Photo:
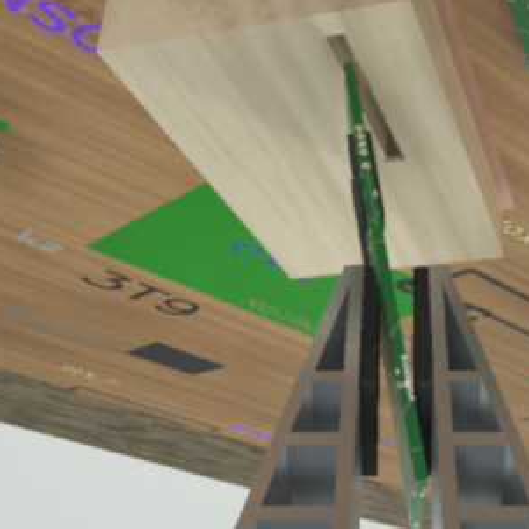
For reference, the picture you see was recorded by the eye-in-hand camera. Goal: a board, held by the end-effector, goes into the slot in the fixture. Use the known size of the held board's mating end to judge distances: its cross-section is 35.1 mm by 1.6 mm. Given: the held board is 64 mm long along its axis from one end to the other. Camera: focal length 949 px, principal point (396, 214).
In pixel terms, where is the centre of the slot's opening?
(366, 104)
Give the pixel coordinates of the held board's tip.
(352, 124)
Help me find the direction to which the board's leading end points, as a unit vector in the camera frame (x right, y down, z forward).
[-0.16, -0.87, 0.46]
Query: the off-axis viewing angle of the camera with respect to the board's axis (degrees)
57
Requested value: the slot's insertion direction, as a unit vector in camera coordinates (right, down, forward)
[0.01, -0.88, 0.47]
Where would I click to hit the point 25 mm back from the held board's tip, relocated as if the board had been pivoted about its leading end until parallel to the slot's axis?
(347, 257)
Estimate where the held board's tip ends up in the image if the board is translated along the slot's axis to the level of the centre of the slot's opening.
(353, 109)
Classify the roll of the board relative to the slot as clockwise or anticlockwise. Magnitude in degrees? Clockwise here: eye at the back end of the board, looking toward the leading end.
14° clockwise
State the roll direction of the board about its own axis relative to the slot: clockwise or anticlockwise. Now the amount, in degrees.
14° clockwise
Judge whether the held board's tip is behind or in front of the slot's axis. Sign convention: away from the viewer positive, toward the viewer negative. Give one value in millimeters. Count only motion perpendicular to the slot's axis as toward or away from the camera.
1.5
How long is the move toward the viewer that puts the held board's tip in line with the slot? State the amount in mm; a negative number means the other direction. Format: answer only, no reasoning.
1.5
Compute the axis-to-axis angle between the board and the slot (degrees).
10
